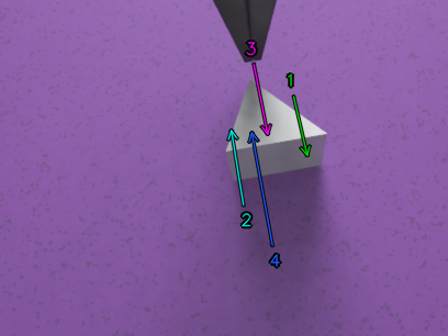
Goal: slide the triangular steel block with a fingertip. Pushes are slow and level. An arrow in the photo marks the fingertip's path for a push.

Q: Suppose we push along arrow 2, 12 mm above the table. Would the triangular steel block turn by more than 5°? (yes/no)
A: yes

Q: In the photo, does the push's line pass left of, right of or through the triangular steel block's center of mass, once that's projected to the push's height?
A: Left of it

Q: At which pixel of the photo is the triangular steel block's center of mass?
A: (268, 137)

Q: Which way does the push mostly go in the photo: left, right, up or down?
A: up

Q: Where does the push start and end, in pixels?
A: From (243, 205) to (231, 130)
